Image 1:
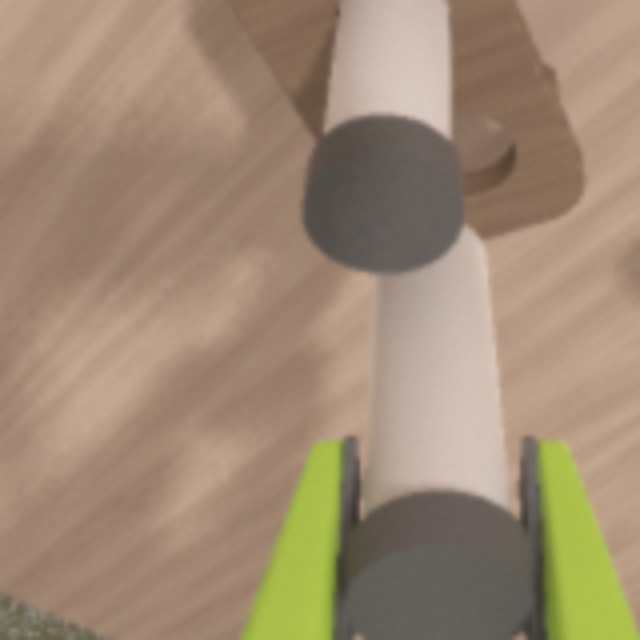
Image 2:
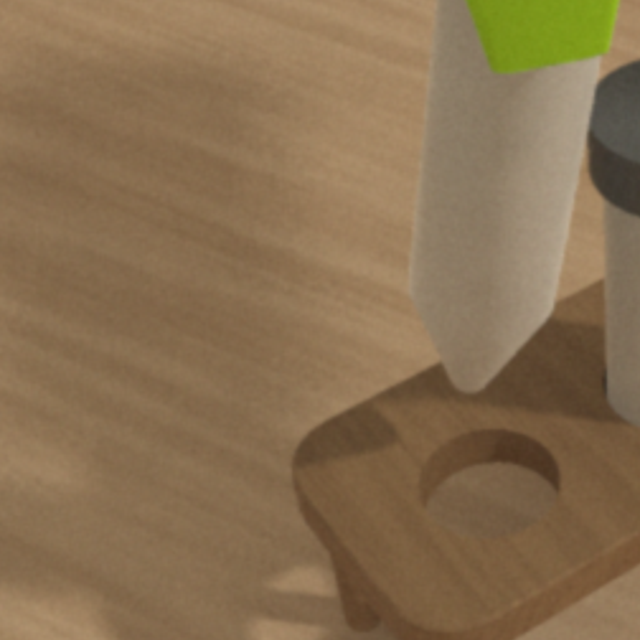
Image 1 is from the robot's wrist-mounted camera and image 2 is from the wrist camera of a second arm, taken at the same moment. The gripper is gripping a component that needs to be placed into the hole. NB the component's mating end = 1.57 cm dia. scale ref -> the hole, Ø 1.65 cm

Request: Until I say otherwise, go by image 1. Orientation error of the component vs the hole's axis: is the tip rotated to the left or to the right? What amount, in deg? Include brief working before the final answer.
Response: Tip at (428, 209)
50 mm back along its center line: (434, 440)
If it were straight, that would be at (425, 489)
The difference has a component of 10.8 px to the right
At about 8.58 px/mm, that's 10.8 / 8.58 = 1.3 mm
Its tail end leans asin(1.3 / 50) = 1° that way, so its tip points to the left
Answer: left, 1 degree
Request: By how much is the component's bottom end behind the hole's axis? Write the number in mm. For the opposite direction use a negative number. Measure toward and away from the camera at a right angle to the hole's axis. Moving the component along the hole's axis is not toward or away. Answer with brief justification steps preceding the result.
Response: Image 1: tip at (428, 209), hole at (463, 155)
Image 2: tip at (468, 379), hole at (489, 482)
Let g be the gap along the axis, d the offset away from image 1's camera, and s the offset to the right in image 1
s ≈ -5.5 mm
In image 1 it looks 7.8 mm out along the axis: 0.63 g + 0.78 d + 0.02 s = 7.8
In image 2 it looks -1.1 mm across the axis (right is positive): -0.99 d + 0.12 s = -1.1
Solving: g = 12.0 mm, d = 0.4 mm
Answer: 0.4
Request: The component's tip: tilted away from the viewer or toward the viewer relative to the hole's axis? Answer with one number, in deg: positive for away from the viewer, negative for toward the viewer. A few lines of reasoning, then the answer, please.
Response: Tip at (428, 209)
50 mm back along its center line: (434, 440)
If it were straight, that would be at (425, 489)
The difference has a component of 43.3 px toward the viewer
At about 5.02 px/mm, that's 43.3 / 5.02 = 8.6 mm
Its tail end leans asin(8.6 / 50) = 10° that way, so its tip points away from the viewer
Answer: 10
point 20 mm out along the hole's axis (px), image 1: (465, 243)
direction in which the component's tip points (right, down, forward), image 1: [-0.02, -0.60, 0.80]
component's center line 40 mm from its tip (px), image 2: (510, 91)
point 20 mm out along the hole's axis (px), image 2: (477, 363)
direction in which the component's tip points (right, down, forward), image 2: [-0.18, 0.65, 0.74]
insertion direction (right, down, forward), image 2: [-0.01, 0.64, 0.77]
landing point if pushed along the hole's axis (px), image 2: (476, 448)
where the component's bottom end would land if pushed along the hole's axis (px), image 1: (428, 158)
